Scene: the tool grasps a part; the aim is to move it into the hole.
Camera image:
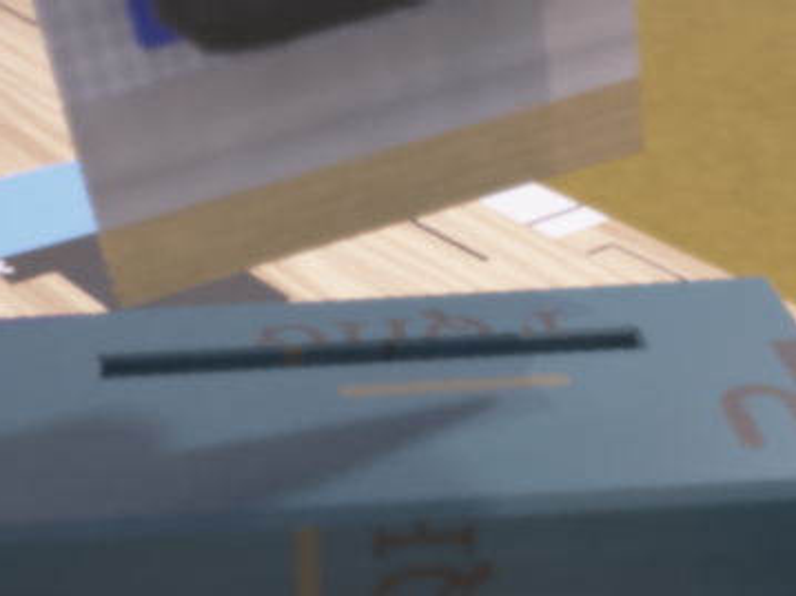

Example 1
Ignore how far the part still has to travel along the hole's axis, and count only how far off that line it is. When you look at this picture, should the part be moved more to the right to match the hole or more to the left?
left
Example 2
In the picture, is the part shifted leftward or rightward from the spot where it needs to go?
It's shifted rightward.
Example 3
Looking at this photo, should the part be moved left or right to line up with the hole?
It should be moved left.
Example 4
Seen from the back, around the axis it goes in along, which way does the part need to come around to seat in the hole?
Clockwise
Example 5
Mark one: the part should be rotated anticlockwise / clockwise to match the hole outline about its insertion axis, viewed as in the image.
clockwise
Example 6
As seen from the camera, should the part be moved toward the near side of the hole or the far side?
far
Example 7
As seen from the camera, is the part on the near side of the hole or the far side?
near
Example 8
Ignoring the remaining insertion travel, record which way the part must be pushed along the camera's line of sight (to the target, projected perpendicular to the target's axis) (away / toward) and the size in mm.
Away, 2 mm
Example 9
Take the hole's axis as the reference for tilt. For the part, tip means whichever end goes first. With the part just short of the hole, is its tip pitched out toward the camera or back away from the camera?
Out toward the camera
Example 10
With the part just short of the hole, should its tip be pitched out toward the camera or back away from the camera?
Back away from the camera
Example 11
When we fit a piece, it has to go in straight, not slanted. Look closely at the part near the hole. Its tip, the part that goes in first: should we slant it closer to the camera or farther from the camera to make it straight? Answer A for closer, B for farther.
B
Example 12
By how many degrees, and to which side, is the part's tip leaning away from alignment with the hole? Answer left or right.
9 degrees, right
